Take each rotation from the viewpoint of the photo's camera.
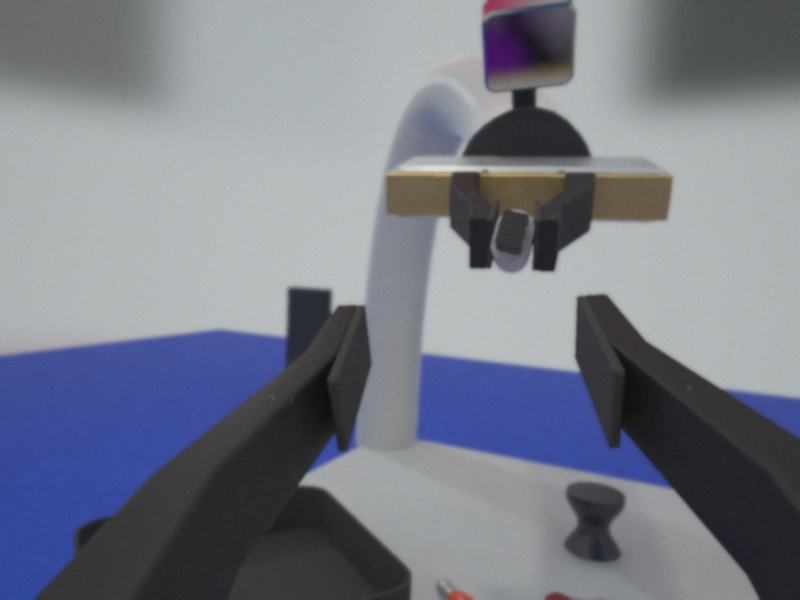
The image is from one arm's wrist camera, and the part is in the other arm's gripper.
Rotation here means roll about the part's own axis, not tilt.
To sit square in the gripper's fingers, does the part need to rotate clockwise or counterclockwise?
counterclockwise
